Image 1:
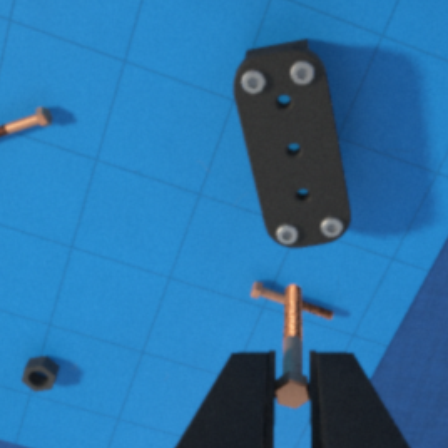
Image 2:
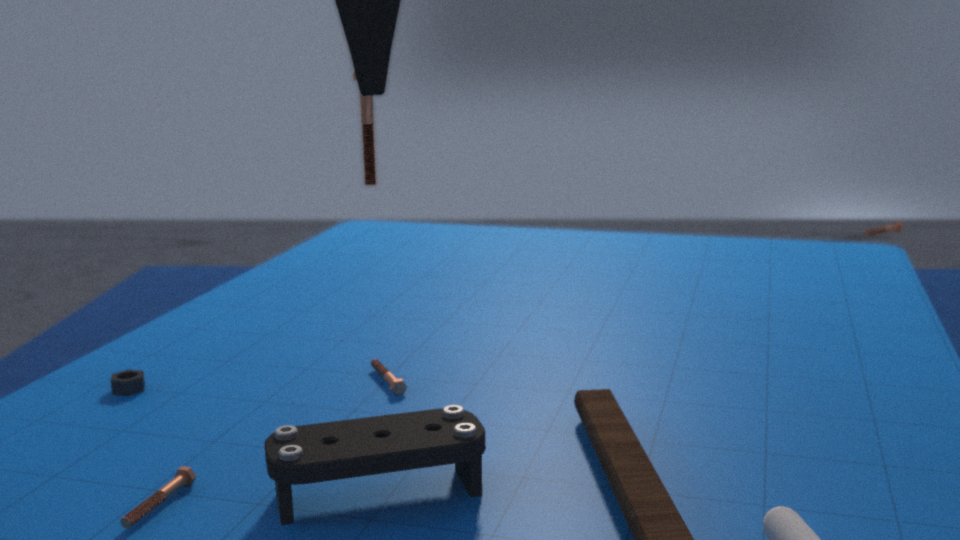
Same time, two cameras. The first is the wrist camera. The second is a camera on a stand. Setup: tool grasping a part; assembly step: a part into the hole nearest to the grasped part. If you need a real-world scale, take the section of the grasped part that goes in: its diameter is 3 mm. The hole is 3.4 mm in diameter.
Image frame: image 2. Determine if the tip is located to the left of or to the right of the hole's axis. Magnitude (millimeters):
0 mm
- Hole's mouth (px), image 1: (294, 150)
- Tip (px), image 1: (293, 291)
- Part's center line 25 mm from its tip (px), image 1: (292, 393)
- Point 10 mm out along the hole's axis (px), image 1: (294, 167)
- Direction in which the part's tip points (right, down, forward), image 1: [0.01, -0.44, 0.90]
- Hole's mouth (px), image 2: (382, 433)
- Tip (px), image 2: (370, 184)
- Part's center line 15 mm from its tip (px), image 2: (367, 117)
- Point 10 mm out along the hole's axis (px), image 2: (380, 395)
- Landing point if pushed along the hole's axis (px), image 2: (382, 433)
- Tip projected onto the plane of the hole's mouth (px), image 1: (293, 150)
